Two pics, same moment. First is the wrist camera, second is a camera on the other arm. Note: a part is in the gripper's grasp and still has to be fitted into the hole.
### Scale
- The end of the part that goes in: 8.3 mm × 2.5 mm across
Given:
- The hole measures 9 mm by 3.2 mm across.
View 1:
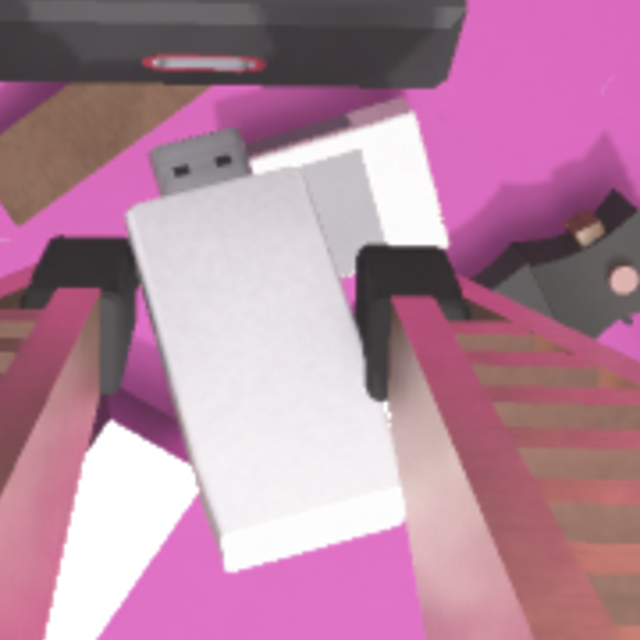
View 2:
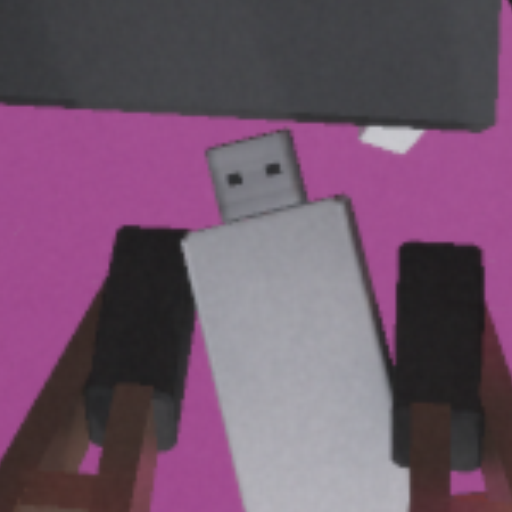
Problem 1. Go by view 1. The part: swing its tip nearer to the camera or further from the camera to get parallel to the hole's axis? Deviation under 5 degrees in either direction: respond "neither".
Nearer
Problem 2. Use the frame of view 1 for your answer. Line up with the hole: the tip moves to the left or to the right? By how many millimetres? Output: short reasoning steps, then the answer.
Tip at [193, 143], hole at [203, 63]
Gap along the axis ≈ 6.8 mm
Pushed straight in, it lands at [196, 66]
Its miss has a component of 7.4 px to the left
Scale that way ≈ 11.51 px/mm
Offset = 7.4 / 11.51 = 0.6 mm
So: Right, 0.6 mm
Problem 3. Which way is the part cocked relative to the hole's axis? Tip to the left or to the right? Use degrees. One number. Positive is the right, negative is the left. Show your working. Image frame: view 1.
Tip at [193, 143]
30 mm back along its center line: [290, 449]
If it were straight, that would be at [182, 495]
The difference has a component of 103.2 px to the right
At about 12.46 px/mm, that's 103.2 / 12.46 = 8.3 mm
Its rear end leans asin(8.3 / 30) = 16° that way, so its tip points to the left
So: -16
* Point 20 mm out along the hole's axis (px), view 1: [196, 291]
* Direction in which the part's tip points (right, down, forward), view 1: [-0.27, -0.80, 0.54]
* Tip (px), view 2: [247, 138]
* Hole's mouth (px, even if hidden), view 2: [253, 72]
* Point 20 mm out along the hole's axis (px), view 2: [252, 276]
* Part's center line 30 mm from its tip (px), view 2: [328, 469]
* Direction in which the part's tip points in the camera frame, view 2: [-0.24, -0.95, 0.18]
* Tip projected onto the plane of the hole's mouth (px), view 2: [247, 67]
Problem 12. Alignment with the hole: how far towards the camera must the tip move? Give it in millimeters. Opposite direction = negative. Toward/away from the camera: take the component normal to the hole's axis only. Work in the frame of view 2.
1.2
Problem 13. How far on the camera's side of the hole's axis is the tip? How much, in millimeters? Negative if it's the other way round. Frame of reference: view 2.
-1.2
